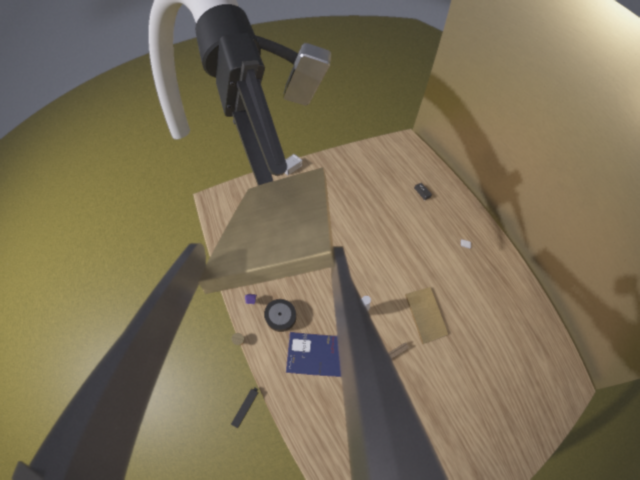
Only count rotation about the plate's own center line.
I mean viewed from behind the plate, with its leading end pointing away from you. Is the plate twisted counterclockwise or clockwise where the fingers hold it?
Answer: Counterclockwise
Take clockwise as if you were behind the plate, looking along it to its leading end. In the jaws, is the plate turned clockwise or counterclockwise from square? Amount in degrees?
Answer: Counterclockwise, 18°
